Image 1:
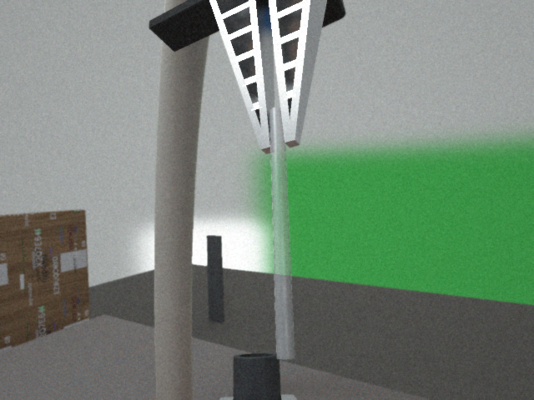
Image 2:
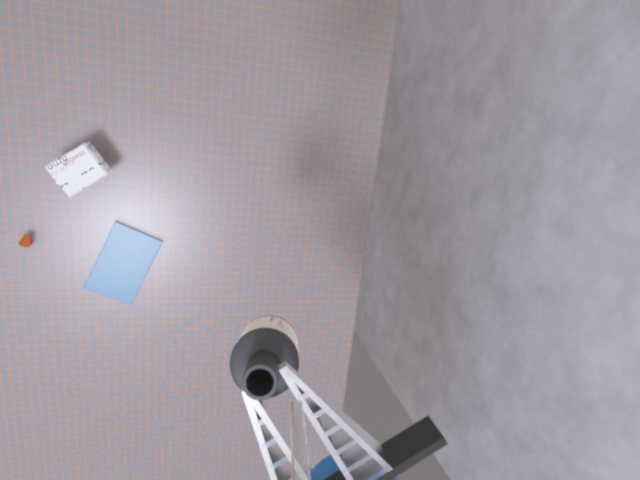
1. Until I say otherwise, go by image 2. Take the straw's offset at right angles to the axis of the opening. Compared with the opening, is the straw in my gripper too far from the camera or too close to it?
It's too far from the camera.
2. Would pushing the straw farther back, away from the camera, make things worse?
Yes
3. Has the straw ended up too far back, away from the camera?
Yes
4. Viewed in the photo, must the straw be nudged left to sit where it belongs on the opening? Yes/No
Yes
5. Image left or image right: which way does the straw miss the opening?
Image right
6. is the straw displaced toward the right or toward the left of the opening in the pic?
toward the right
